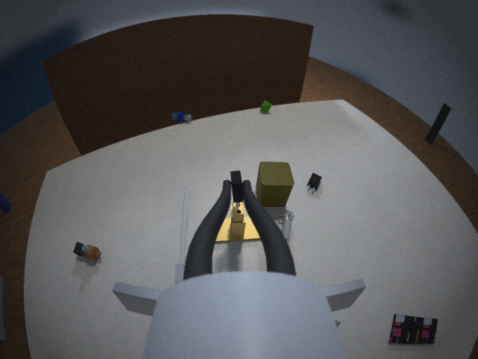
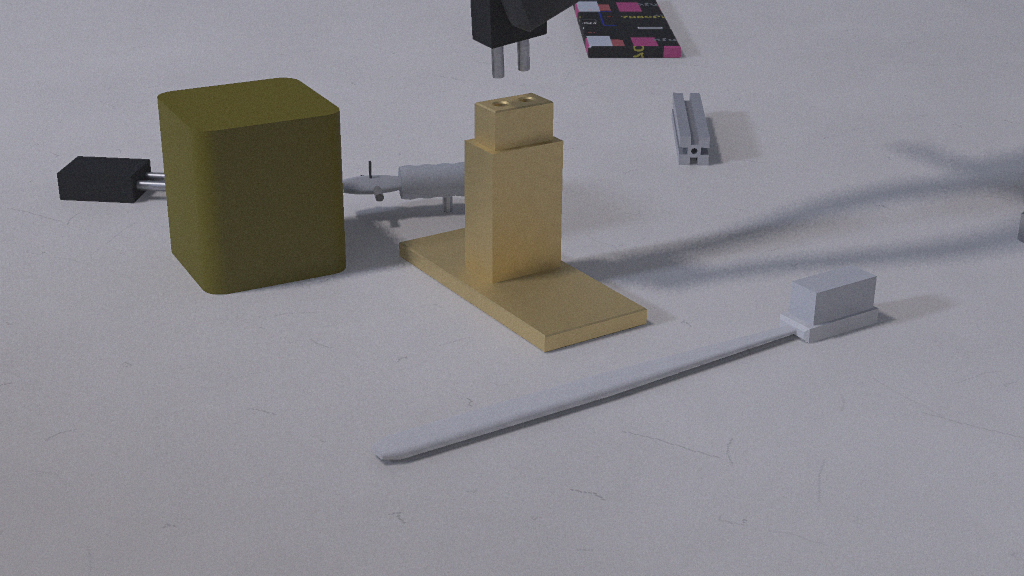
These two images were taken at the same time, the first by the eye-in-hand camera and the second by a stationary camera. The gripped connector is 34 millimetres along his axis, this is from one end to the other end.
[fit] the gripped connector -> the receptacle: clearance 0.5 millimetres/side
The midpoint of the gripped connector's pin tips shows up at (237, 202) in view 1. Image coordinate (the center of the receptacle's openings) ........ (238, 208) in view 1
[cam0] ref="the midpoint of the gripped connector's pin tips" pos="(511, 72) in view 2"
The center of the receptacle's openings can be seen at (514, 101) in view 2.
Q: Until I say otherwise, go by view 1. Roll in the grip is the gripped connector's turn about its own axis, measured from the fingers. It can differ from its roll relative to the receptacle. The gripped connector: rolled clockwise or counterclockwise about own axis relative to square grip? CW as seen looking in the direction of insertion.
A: Counterclockwise

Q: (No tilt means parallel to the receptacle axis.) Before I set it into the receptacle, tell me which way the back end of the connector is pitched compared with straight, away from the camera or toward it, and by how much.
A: Away from the camera by 4.9°

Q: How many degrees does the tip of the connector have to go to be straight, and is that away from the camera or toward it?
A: 4.9°, away from the camera

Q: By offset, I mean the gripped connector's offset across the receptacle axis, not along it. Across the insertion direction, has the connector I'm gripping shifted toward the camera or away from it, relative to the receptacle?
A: It has shifted away from the camera.

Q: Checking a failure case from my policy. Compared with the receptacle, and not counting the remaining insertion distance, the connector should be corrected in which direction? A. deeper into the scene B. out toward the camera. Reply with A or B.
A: B

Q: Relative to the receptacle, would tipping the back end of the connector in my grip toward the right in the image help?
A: Yes

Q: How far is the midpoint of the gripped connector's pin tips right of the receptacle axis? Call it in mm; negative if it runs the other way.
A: -0.9
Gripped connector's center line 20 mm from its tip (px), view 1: (236, 188)
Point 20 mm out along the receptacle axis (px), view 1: (239, 196)
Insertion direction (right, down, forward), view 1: [-0.03, 0.67, 0.74]
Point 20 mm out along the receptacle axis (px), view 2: (514, 26)
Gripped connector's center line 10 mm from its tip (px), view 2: (509, 35)
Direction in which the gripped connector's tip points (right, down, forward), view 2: [0.04, 0.87, 0.49]
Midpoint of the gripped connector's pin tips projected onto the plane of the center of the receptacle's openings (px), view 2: (511, 103)
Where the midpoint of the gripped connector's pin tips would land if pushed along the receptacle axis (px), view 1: (237, 207)
